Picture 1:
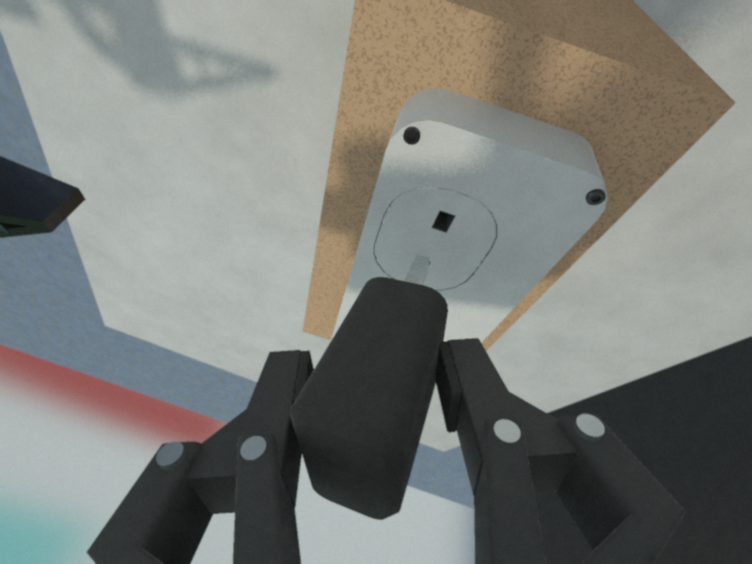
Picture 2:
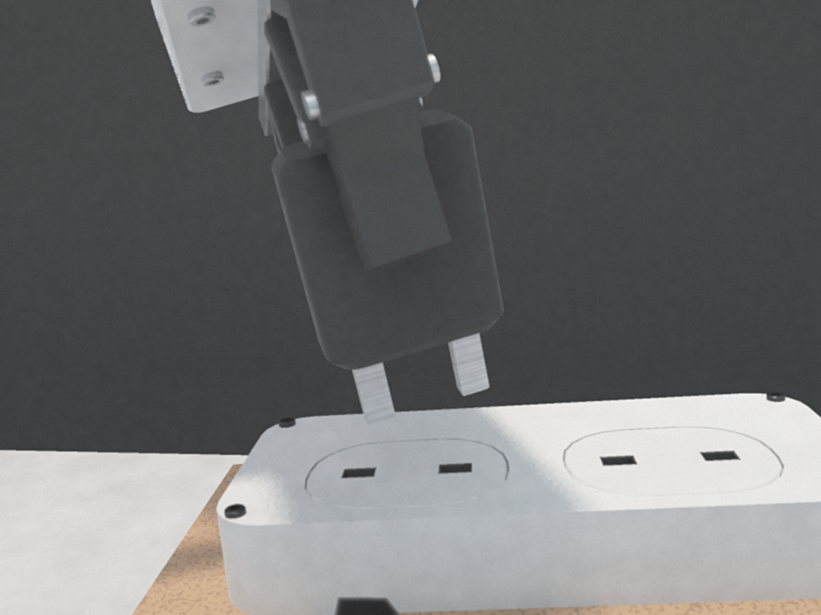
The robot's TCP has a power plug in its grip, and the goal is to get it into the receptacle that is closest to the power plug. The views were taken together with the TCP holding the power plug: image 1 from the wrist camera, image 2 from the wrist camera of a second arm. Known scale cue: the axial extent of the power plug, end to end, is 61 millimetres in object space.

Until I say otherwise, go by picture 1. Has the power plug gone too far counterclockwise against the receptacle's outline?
Yes
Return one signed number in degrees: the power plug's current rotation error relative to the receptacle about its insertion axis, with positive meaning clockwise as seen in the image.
-17.2
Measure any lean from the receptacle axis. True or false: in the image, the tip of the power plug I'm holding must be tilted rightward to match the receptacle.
False
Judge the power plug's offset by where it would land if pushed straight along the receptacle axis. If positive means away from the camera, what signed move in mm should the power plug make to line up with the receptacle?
-5.7 mm
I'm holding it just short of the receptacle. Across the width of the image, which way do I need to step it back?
To the right.
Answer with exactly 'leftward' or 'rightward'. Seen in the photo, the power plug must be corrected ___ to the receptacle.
rightward
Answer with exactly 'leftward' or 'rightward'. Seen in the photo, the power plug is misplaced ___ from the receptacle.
leftward
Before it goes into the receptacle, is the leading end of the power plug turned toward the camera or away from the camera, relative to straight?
away
